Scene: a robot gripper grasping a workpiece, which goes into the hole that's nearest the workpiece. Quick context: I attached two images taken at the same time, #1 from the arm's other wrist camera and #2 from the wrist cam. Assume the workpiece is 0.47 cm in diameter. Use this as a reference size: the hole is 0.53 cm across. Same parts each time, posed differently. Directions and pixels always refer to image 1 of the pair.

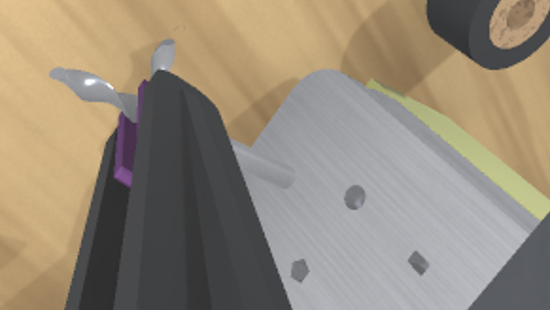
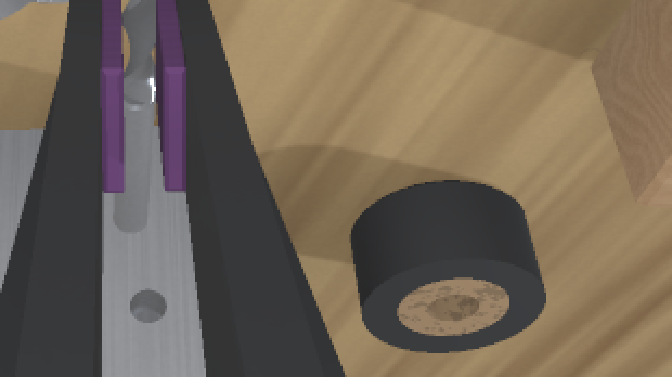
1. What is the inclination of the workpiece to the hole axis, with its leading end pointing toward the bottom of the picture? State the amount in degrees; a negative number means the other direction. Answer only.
2.8

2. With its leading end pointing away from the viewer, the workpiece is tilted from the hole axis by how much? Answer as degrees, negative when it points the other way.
1.1
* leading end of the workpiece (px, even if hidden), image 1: [287, 177]
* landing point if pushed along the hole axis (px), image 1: [342, 198]
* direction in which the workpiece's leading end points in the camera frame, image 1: [0.70, 0.38, 0.60]

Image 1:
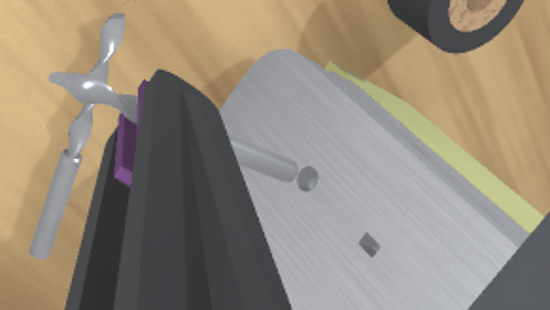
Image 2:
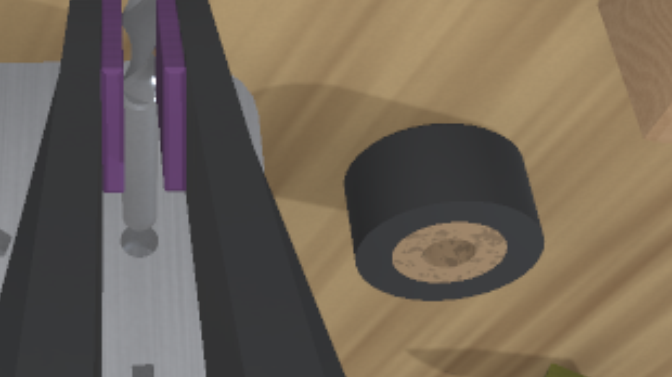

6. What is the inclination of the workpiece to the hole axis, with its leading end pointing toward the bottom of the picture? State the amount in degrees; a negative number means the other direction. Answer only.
0.0

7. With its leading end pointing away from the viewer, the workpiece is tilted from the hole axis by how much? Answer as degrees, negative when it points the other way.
0.0
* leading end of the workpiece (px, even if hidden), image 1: [290, 171]
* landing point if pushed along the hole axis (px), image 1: [307, 178]
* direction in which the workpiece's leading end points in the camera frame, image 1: [0.72, 0.35, 0.61]
